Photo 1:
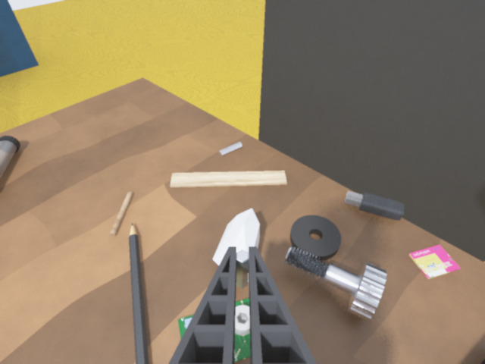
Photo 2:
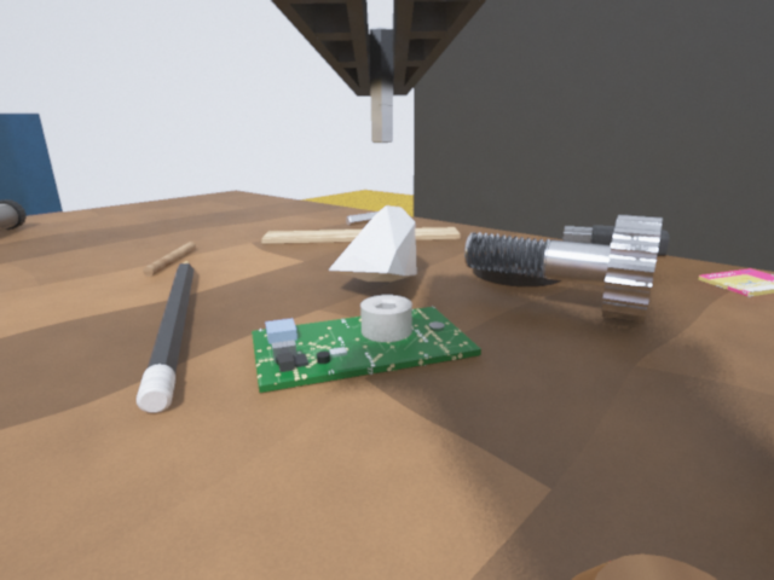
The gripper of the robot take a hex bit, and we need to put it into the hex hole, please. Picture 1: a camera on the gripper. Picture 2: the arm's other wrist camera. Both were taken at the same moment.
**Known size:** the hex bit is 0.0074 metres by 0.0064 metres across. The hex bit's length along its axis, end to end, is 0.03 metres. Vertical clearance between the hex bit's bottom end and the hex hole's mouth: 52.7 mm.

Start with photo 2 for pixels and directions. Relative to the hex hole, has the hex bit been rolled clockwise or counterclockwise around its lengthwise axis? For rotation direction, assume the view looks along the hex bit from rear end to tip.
clockwise
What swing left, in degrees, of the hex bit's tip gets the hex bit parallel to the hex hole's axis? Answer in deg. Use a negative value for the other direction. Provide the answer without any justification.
0
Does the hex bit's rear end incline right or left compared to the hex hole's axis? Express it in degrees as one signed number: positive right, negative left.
0
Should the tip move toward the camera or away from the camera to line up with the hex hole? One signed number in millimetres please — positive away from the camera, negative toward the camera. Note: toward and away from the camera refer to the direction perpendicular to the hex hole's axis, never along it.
0.9
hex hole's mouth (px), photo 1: [242, 317]
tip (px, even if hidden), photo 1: [242, 283]
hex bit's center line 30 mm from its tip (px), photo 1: [242, 256]
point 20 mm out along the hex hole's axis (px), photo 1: [242, 305]
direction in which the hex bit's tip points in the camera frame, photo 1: [-0.01, 0.70, 0.72]
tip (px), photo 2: [382, 142]
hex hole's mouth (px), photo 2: [386, 304]
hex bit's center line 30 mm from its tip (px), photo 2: [381, 30]
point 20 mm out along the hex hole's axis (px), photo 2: [385, 247]
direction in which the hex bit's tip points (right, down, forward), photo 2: [0.01, 0.93, 0.35]
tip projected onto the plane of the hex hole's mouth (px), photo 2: [384, 305]
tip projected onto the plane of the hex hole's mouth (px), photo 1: [241, 318]
